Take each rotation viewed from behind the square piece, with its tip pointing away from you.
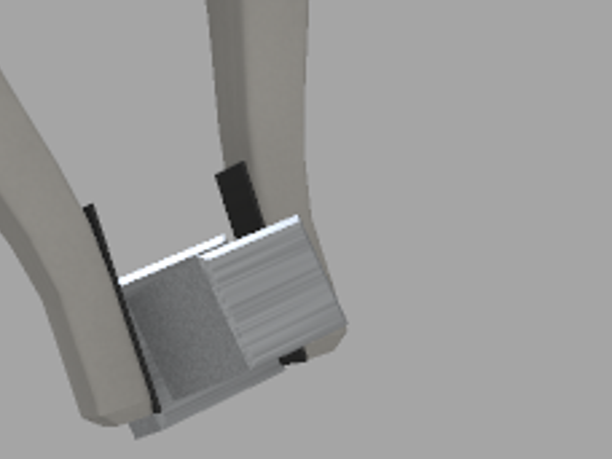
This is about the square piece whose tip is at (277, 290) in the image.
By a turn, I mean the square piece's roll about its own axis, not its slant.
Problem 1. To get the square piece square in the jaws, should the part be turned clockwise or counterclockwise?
Counterclockwise

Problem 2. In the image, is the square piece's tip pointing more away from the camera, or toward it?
Toward
